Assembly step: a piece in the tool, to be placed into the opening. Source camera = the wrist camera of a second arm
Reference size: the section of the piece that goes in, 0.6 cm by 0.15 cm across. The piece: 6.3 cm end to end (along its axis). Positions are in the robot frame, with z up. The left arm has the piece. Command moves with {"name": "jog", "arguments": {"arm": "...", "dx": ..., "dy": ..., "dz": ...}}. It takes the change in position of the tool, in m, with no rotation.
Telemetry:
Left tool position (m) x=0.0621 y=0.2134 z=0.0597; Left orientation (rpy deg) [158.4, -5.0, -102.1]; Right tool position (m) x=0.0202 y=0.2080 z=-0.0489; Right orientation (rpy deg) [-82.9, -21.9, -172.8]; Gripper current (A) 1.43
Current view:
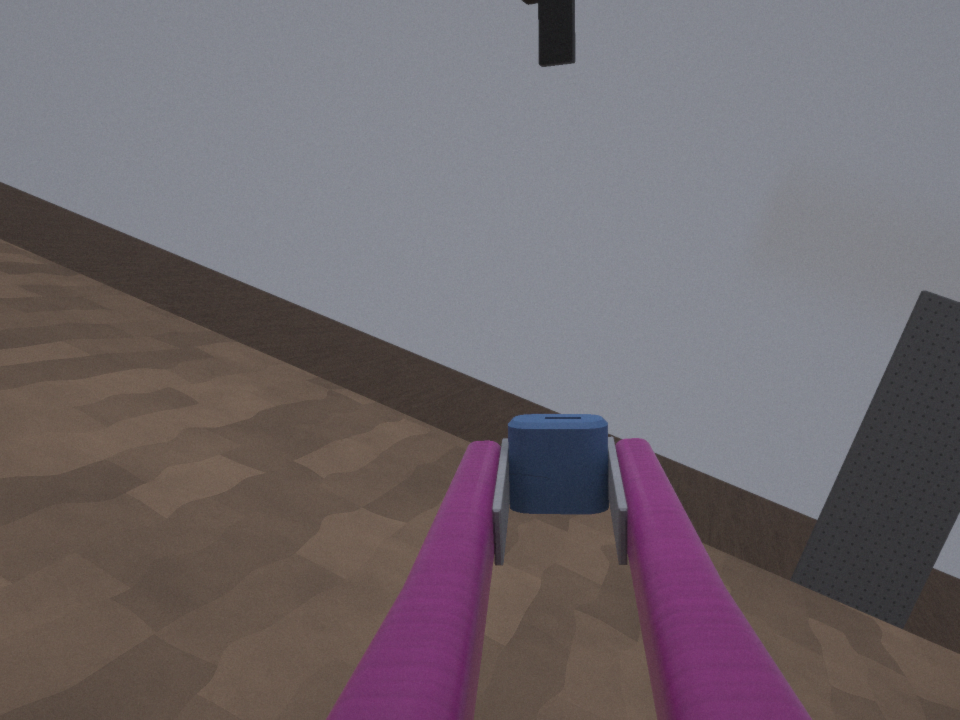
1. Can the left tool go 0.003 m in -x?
{"name": "jog", "arguments": {"arm": "left", "dx": -0.0030, "dy": 0.0000, "dz": 0.0000}}
